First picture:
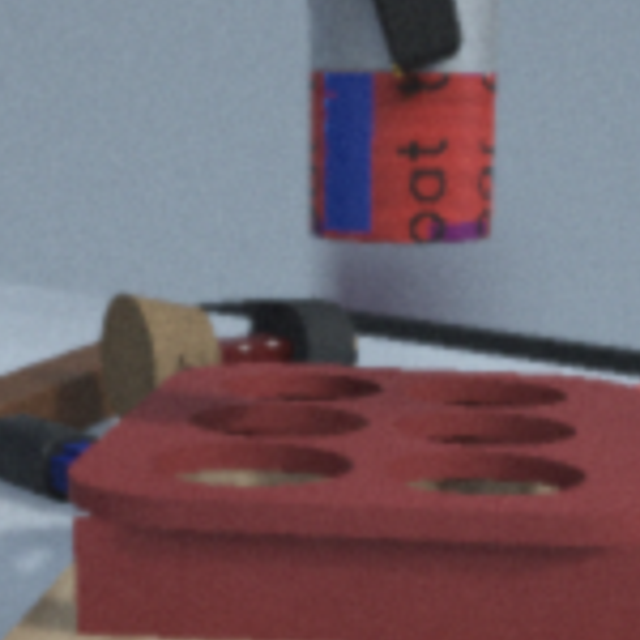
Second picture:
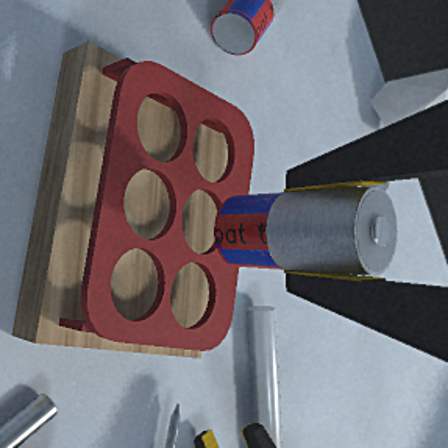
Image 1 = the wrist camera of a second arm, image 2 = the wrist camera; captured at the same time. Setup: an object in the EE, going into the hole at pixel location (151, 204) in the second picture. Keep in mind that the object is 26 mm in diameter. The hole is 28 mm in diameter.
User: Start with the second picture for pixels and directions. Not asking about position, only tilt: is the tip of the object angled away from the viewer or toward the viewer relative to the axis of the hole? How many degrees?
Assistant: 0.9 degrees away

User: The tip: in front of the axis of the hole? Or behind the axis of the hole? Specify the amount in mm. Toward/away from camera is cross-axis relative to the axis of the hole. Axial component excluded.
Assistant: 15.9 mm behind
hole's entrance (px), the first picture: (279, 420)
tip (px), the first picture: (399, 237)
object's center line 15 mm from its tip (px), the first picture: (401, 124)
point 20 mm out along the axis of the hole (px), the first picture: (280, 285)
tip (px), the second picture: (236, 231)
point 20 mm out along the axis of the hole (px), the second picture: (190, 202)
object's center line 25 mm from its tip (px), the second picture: (299, 231)
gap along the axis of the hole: 28.0 mm
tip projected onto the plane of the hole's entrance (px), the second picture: (180, 230)
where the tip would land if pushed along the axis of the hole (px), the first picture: (394, 433)
